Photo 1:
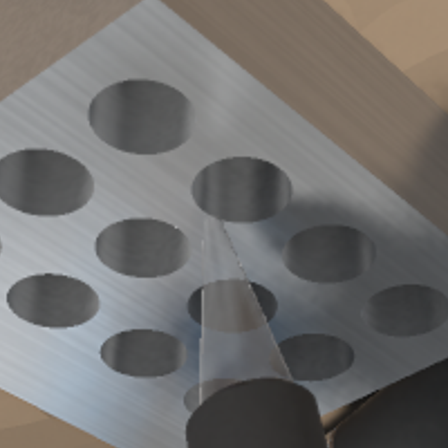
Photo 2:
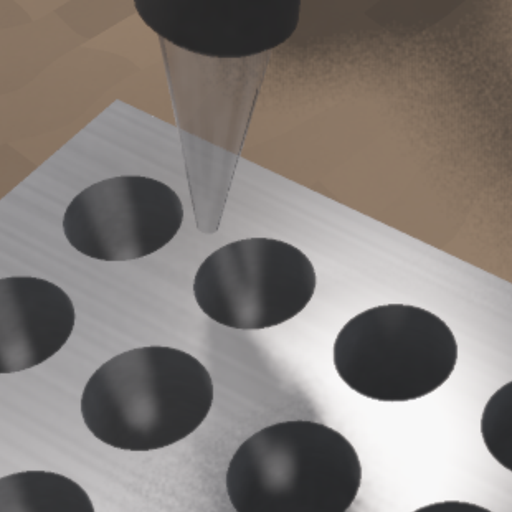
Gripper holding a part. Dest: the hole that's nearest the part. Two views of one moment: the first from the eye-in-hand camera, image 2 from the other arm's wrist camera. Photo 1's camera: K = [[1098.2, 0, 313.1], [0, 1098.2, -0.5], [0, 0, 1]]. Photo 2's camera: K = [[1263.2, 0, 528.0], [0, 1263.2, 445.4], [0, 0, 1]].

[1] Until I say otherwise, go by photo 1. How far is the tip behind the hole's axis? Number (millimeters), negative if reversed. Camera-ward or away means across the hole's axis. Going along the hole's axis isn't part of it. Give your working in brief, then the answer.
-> Photo 1: tip at x=212, y=221, hole at x=241, y=190
Photo 2: tip at x=207, y=226, hole at x=255, y=282
Let g be the gap along the axis, d the offset away from photo 1's camera, and s the offset to the right in photo 1
s ≈ -3.4 mm
In photo 1 it looks 3.6 mm out along the axis: 0.76 g + 0.65 d + 0.01 s = 3.6
In photo 2 it looks 6.2 mm out along the axis: 0.67 g - 0.74 d + 0.02 s = 6.2
Solving: g = 6.8 mm, d = -2.3 mm
Final answer: -2.3

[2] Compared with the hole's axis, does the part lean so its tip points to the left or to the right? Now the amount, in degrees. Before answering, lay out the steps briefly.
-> Tip at x=212, y=221
20 mm back along its center line: x=242, y=371
If it were straight, that would be at x=205, y=374
The difference has a component of 37.0 px to the right
At about 9.66 px/mm, that's 37.0 / 9.66 = 3.8 mm
Its back end leans asin(3.8 / 20) = 11° that way, so its tip points to the left
Final answer: left, 11°
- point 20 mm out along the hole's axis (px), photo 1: x=238, y=331
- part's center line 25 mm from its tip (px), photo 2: x=217, y=10
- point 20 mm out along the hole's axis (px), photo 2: x=226, y=135
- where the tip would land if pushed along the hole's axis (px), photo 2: x=218, y=271
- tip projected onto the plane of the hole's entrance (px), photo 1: x=214, y=177

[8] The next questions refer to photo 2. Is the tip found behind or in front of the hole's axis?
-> behind
